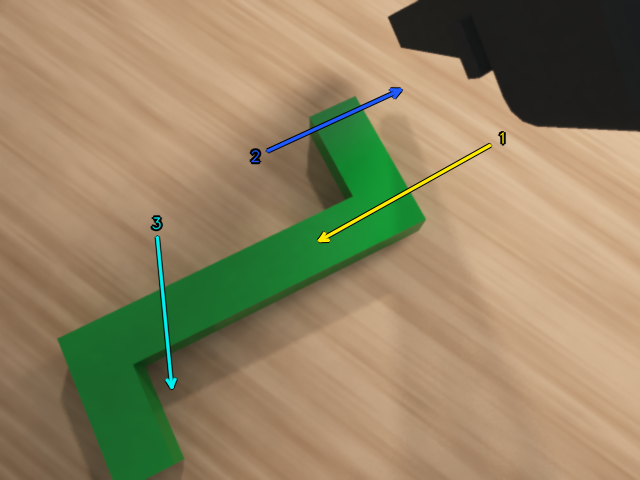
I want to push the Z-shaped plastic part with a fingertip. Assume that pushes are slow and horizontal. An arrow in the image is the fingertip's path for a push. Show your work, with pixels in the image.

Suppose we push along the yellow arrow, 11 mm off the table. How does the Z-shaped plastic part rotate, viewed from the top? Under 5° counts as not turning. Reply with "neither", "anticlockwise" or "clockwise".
Center of mass: (249, 281)
Path: (489, 145) to (319, 240)
The line of the push goes through the center of mass.
That leaves almost no lever to turn it.
Answer: neither
